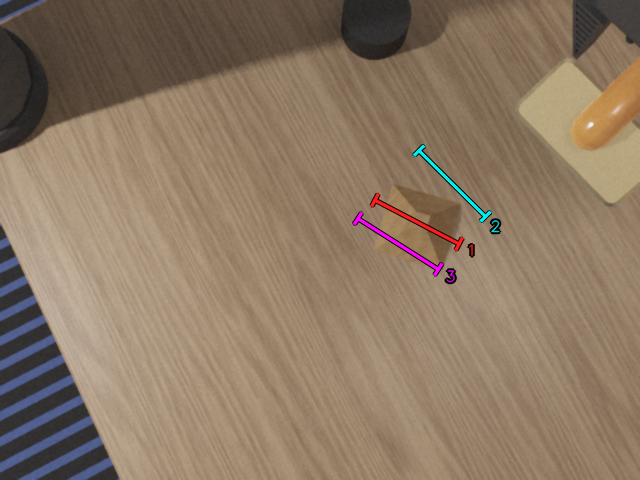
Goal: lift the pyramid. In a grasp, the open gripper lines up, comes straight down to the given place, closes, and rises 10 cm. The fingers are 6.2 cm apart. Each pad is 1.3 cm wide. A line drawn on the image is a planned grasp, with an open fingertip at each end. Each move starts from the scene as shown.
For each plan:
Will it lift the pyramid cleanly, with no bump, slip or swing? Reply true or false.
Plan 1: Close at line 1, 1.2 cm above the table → false
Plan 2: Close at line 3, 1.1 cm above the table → false
